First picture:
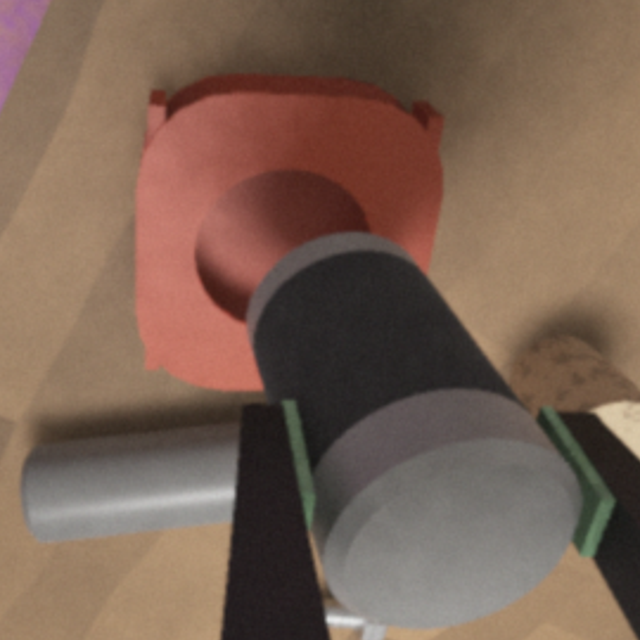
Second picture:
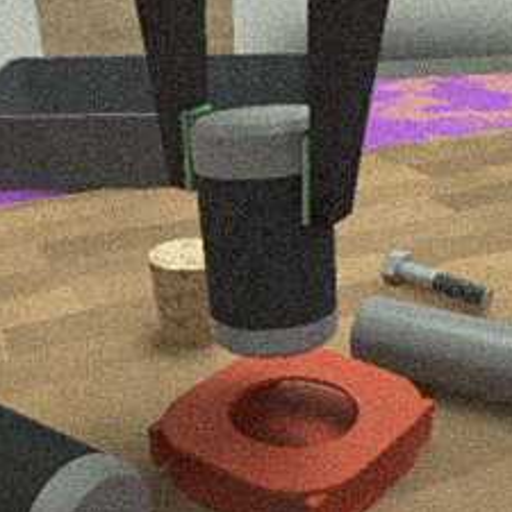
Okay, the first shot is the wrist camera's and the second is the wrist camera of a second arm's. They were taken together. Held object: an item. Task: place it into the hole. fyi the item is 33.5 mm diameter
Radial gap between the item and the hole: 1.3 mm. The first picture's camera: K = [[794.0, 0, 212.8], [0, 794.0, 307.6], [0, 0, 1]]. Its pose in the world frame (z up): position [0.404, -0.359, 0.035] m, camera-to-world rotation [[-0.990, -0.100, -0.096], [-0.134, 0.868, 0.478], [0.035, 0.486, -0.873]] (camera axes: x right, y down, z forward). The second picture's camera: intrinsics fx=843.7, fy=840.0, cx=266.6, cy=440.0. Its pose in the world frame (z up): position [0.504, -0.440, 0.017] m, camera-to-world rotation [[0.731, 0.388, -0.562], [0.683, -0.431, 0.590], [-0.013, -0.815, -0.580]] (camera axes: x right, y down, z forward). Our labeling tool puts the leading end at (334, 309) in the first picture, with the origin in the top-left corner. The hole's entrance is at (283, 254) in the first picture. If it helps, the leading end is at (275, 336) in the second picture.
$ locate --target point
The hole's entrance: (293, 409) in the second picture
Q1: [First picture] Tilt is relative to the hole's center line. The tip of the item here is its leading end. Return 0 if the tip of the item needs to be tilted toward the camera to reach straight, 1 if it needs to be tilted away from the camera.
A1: 1
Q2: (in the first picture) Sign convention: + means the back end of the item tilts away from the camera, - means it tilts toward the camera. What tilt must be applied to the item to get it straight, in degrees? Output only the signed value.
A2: -5
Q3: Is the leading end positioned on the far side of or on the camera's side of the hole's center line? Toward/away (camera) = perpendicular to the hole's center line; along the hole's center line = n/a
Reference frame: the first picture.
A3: far side
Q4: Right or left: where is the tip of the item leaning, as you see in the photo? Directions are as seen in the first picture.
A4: left
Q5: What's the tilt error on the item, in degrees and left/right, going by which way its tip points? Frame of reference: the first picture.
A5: 5° left
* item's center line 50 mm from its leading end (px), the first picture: (440, 515)
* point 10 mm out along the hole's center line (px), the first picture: (289, 276)
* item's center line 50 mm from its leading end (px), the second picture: (261, 142)
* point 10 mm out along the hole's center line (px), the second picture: (293, 378)
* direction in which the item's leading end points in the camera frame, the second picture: [0.07, 0.87, 0.48]
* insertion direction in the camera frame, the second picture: [0.01, 0.81, 0.58]
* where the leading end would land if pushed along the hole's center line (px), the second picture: (276, 398)
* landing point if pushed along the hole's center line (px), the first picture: (318, 262)
